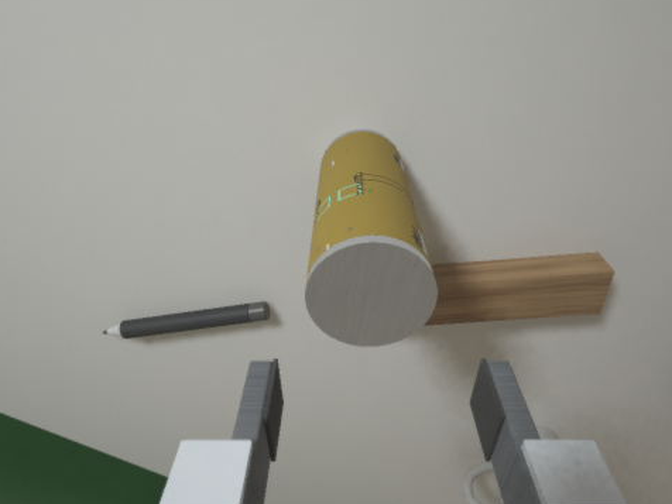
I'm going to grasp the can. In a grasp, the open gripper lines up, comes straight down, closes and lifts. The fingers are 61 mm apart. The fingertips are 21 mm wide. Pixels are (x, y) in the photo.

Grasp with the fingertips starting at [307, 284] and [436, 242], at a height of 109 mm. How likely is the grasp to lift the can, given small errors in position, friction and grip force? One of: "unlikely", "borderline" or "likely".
likely
